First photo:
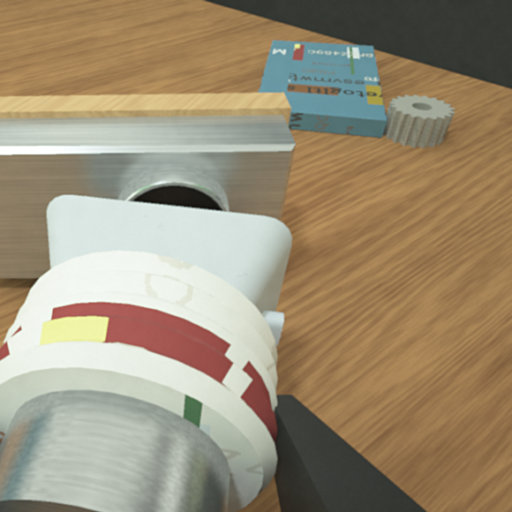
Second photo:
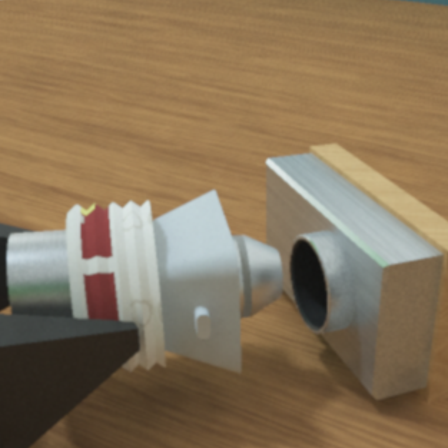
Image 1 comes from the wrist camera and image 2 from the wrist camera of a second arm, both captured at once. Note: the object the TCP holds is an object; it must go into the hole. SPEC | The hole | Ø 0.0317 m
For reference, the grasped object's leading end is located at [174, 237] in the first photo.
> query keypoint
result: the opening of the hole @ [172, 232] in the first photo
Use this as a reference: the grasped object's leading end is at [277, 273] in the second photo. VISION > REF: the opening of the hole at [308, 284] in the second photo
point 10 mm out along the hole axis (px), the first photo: [173, 252]
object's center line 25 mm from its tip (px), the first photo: [158, 299]
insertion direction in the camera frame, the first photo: [0.03, -0.65, 0.76]
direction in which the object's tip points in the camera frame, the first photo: [0.20, -0.64, 0.74]
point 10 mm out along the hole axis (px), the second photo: [282, 289]
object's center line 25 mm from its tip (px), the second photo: [205, 279]
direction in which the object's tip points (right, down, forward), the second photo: [0.96, -0.10, 0.24]
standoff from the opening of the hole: 11.8 mm
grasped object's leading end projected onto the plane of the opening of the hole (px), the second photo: [308, 267]
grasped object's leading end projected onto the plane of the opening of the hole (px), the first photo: [173, 213]
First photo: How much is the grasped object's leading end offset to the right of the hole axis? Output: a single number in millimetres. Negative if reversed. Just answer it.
0.4
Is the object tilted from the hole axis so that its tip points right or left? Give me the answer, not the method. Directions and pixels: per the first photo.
right
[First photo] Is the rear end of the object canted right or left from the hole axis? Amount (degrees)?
10° left
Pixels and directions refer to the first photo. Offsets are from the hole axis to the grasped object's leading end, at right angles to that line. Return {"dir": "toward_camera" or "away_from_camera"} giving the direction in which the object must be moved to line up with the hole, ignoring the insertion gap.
{"dir": "away_from_camera"}
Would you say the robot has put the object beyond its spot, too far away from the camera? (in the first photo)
No
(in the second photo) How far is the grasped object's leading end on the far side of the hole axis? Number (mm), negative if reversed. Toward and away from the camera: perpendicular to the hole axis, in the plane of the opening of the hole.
-3.6
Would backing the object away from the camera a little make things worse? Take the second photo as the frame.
No
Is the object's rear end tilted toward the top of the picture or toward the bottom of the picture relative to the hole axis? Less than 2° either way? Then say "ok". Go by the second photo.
up
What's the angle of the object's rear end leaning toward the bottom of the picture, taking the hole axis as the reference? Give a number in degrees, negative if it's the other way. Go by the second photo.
-5
